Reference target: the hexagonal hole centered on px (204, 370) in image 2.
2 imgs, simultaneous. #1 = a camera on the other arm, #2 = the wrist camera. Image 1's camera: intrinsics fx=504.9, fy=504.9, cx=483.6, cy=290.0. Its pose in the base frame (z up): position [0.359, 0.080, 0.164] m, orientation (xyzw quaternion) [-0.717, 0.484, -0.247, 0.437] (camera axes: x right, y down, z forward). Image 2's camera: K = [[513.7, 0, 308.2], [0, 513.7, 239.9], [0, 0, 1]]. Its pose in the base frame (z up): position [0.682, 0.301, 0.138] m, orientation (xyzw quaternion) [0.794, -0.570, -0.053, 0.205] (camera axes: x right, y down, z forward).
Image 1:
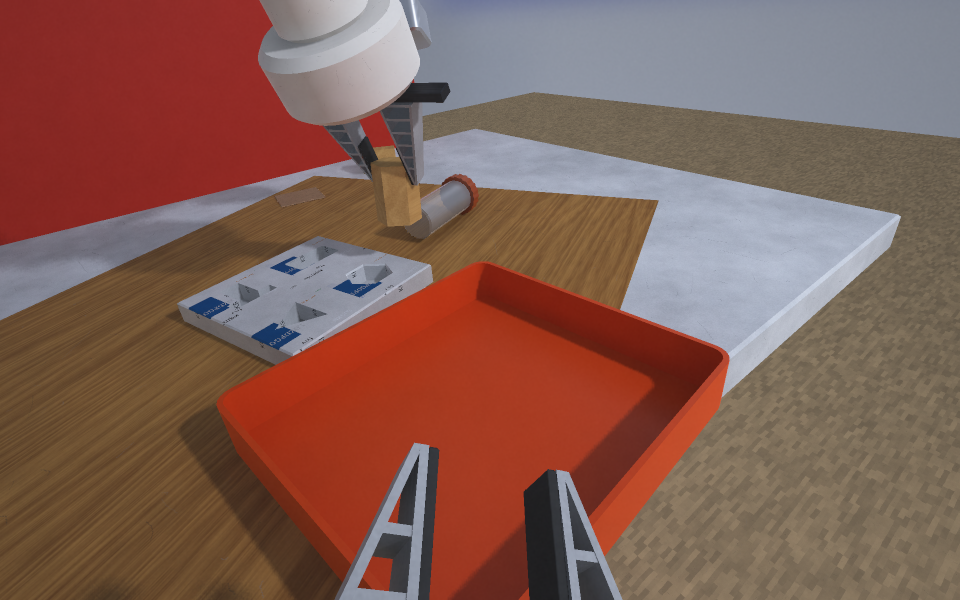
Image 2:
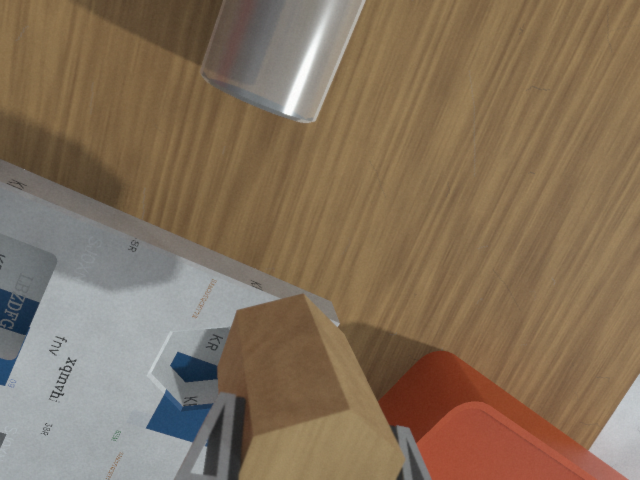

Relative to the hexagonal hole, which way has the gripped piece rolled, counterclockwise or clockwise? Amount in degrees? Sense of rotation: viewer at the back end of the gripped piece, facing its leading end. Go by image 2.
9° counterclockwise
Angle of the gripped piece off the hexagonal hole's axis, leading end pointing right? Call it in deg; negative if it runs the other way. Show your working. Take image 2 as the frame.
Leading end at (281, 350)
30 mm back along its center line: (306, 446)
If it were straight, that would be at (299, 451)
The difference has a component of 7.2 px right
At about 5.8 px/mm, that's 7.2 / 5.8 = 1.2 mm
Its back end leans asin(1.2 / 30) = 2° that way, so its leading end points left
=> -2
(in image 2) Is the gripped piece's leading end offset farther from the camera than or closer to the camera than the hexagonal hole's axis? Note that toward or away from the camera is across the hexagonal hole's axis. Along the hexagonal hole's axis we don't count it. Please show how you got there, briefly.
Image 2: leading end at (281, 350), hexagonal hole at (204, 370)
Image 1: leading end at (399, 219), hexagonal hole at (369, 273)
Let g be the gap along the axis, d the offset away from image 2's camera, and s the offset to the right in image 2
s ≈ 19.5 mm
In image 2 it looks -4.5 mm out along the axis: 0.6 g + 0.8 d - 0.08 s = -4.5
In image 1 it looks 31.8 mm out along the axis: 0.9 g - 0.41 d - 0.16 s = 31.8
Solving: g = 27.7 mm, d = -24.4 mm
=> Closer
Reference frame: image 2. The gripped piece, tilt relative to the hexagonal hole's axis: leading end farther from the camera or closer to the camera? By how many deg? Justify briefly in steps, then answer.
If it were straight, the gripped piece would be seen about 35° from end-on
It's seen about 34° from end-on
Its back end leans 35 - 34 = 1° closer to the camera, so its leading end points farther from the camera
=> 1° farther
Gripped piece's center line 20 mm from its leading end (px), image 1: (396, 190)
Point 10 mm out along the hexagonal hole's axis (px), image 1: (366, 259)
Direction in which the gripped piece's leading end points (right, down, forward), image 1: [0.02, 0.88, 0.47]
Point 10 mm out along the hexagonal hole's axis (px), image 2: (203, 392)
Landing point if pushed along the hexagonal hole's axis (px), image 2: (271, 291)
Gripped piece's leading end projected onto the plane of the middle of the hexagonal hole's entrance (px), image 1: (405, 256)
